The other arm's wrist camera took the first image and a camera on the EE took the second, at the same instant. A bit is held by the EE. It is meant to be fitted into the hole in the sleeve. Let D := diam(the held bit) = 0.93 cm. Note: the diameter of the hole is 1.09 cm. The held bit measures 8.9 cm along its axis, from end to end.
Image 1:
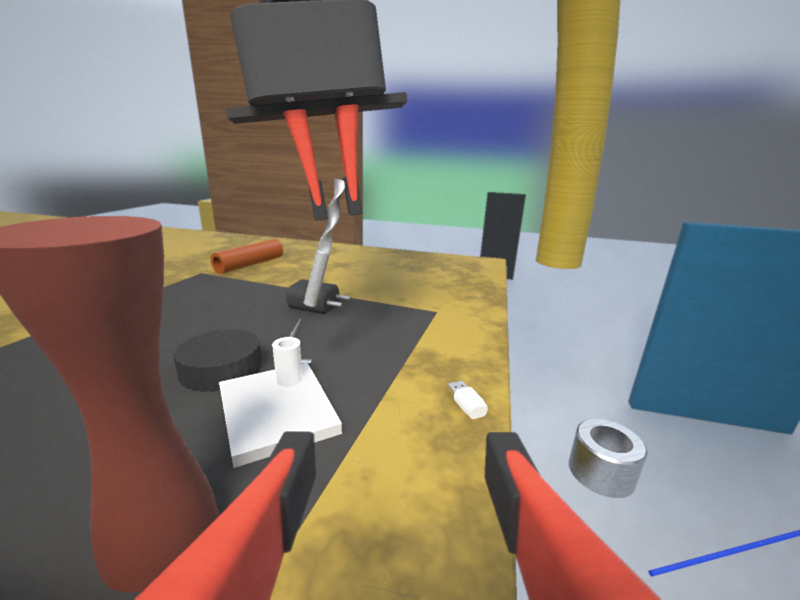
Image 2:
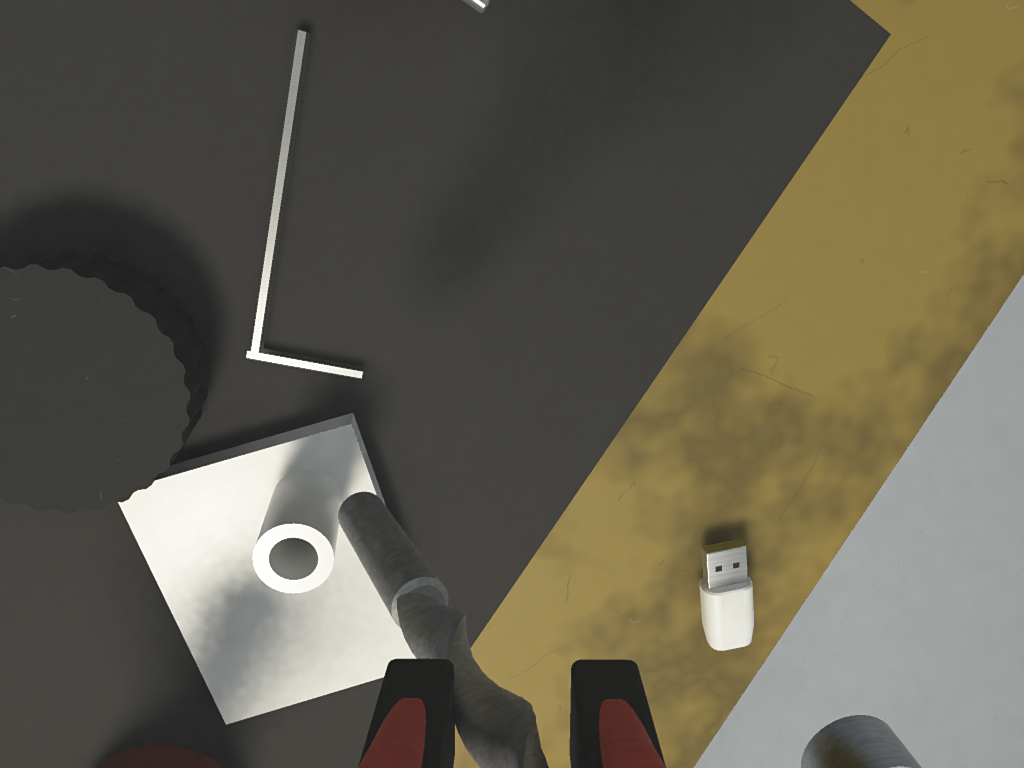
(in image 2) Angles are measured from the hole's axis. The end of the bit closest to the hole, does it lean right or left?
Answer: It leans left.
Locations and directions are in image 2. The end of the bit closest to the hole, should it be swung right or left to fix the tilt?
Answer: It should be swung right.
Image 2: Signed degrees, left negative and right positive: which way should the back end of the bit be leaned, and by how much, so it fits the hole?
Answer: -14.9°
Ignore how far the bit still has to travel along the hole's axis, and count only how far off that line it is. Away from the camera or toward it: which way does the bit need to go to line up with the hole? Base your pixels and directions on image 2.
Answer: away
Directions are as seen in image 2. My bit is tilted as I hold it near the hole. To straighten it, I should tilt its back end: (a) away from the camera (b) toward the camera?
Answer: a
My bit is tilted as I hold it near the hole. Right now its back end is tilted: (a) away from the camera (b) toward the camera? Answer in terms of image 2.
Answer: b
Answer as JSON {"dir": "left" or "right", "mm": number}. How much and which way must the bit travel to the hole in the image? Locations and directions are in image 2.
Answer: {"dir": "left", "mm": 12}
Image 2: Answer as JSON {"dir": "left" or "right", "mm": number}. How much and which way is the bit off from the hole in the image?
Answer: {"dir": "right", "mm": 12}
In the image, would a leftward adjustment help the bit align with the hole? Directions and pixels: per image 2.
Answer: Yes
